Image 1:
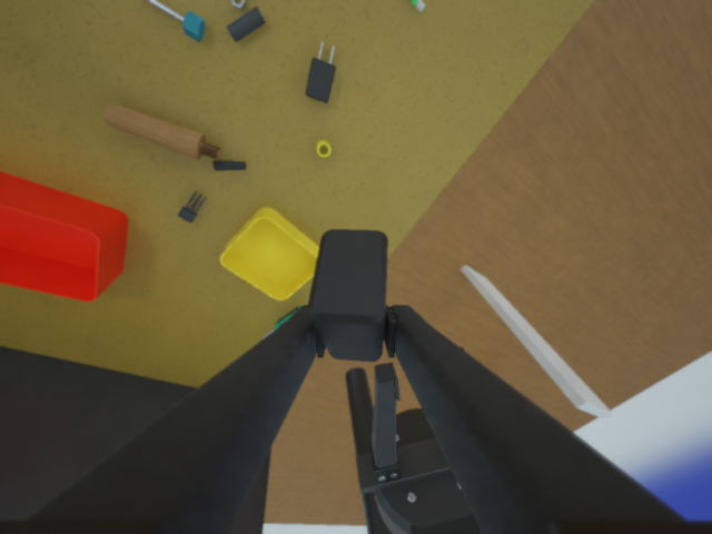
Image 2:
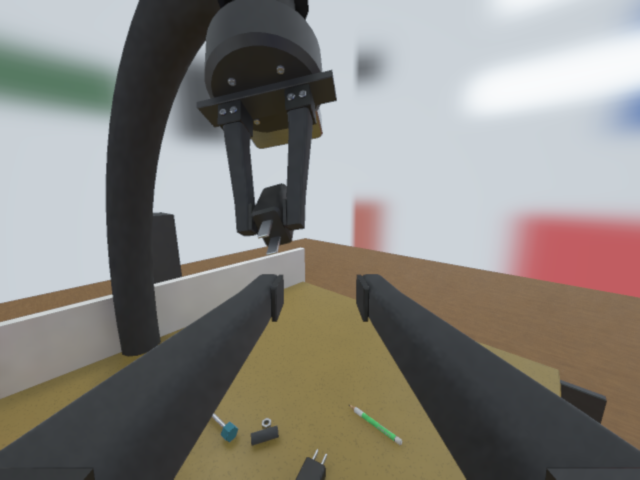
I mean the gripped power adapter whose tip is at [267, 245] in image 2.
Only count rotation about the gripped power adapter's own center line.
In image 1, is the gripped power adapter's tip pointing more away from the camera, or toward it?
Away

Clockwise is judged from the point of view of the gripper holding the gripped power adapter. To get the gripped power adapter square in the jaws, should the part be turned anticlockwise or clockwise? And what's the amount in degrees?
Anticlockwise, 5°

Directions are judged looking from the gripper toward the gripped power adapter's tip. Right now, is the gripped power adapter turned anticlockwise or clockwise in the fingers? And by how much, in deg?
Clockwise, 5°
